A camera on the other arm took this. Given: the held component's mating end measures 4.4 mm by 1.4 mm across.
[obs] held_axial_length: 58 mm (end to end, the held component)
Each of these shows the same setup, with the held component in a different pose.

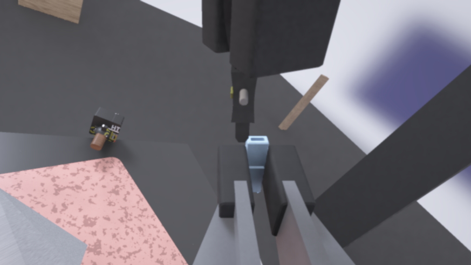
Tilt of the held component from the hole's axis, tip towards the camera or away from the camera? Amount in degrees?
Away, 6 deg
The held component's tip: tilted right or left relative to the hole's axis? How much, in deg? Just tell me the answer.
Right, 2 deg
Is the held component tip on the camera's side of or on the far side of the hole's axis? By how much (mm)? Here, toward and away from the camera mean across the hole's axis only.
Camera's side, 7.3 mm
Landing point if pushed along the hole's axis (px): (241, 149)

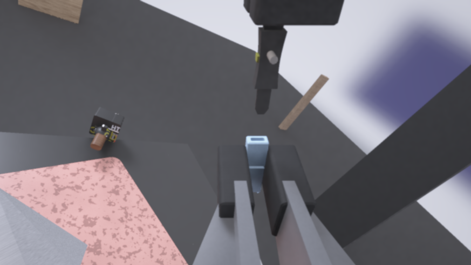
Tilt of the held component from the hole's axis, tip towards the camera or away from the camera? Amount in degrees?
0 deg
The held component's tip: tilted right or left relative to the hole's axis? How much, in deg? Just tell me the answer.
0 deg
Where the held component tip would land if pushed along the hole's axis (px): (257, 139)

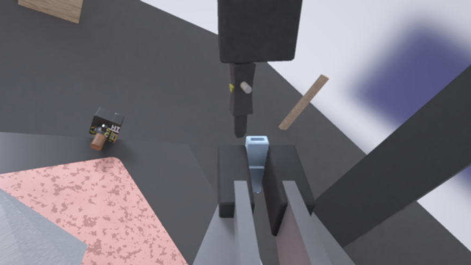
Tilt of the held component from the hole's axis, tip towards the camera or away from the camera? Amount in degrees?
Towards, 4 deg
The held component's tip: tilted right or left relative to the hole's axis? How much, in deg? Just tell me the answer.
Right, 3 deg
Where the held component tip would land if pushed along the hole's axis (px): (239, 137)

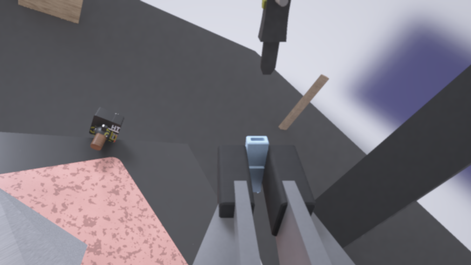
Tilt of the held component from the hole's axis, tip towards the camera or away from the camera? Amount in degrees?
0 deg
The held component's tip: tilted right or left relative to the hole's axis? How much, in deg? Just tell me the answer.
0 deg
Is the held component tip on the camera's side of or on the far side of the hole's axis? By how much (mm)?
0.0 mm
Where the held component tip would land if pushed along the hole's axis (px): (257, 139)

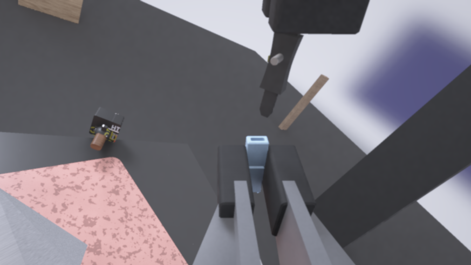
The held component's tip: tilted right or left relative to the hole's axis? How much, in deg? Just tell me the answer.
Left, 7 deg
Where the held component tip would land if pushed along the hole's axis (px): (260, 139)

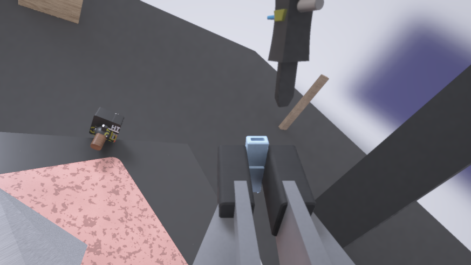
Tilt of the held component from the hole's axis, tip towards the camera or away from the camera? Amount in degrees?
Towards, 13 deg
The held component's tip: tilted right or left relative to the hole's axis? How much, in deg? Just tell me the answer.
Right, 4 deg
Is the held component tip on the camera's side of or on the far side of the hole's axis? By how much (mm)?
Camera's side, 21.2 mm
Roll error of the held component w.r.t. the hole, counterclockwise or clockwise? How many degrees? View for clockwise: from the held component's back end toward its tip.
Counterclockwise, 23 deg
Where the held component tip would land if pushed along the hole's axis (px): (267, 183)

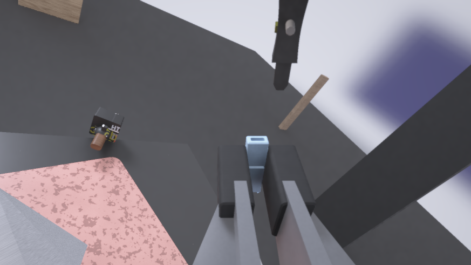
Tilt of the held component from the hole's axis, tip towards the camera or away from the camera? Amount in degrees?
Away, 7 deg
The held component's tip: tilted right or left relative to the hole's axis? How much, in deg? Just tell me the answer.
Right, 2 deg
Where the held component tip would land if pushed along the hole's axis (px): (270, 139)

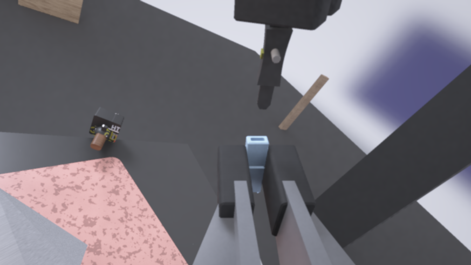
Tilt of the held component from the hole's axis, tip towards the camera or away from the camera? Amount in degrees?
Away, 4 deg
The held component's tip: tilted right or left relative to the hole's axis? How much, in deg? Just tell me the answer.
Left, 3 deg
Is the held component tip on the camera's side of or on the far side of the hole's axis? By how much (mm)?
Far side, 2.1 mm
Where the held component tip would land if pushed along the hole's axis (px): (258, 136)
